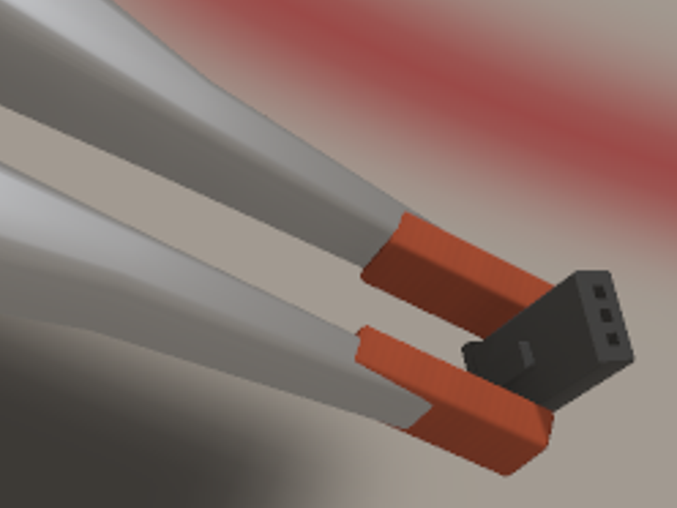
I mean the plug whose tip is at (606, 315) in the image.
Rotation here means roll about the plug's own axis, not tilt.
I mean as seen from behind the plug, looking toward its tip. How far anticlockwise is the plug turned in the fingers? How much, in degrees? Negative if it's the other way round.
-31
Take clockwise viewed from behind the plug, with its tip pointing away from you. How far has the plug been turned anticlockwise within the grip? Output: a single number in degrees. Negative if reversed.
-31
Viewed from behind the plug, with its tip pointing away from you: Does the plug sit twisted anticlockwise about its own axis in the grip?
no
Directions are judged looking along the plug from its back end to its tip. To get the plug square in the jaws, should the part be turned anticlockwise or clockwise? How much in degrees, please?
anticlockwise, 31°
